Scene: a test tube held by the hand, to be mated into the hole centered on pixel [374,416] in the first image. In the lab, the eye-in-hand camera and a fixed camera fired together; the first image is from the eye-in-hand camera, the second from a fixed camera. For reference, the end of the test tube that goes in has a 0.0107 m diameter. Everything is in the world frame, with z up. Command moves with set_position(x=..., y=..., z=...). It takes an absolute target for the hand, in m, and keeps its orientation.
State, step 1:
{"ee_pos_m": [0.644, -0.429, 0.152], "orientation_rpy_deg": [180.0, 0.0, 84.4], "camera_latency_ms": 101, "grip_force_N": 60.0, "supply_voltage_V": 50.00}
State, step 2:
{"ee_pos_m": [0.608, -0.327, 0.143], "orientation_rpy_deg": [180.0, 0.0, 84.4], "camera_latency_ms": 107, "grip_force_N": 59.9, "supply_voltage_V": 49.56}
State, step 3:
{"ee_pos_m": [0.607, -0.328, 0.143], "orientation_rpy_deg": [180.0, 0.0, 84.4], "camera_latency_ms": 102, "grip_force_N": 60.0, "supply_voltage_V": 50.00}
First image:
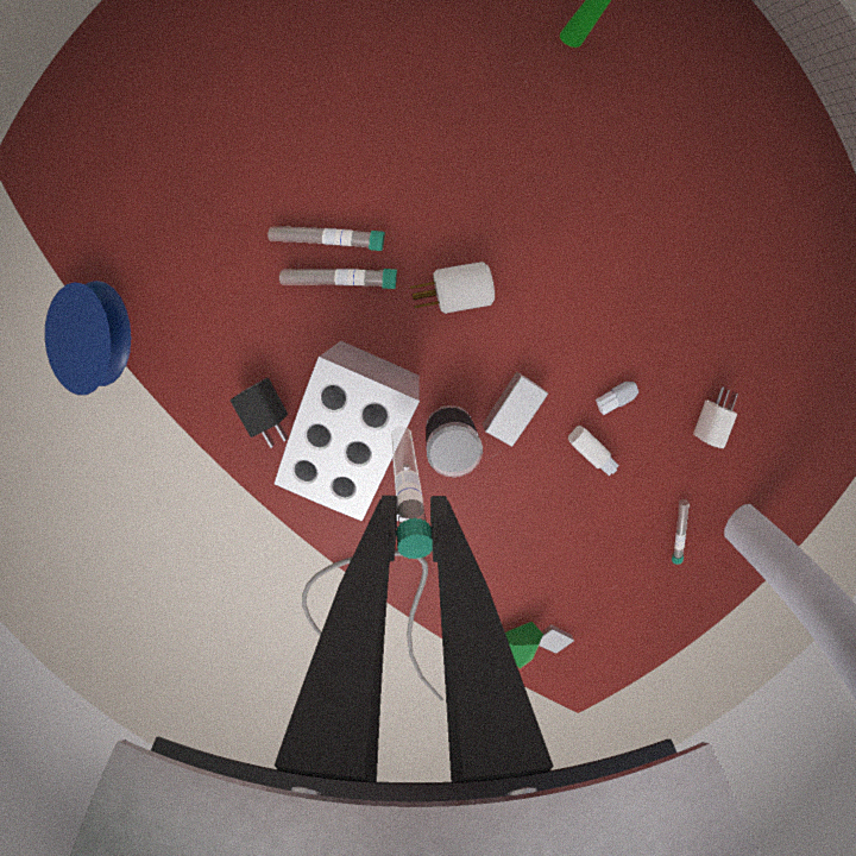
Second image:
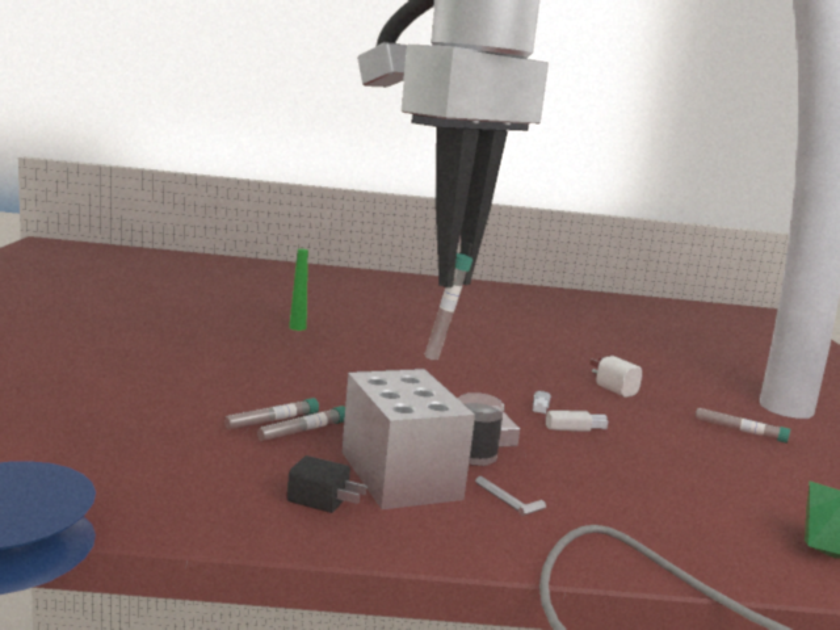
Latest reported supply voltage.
50.00 V
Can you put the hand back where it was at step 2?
set_position(x=0.608, y=-0.327, z=0.143)
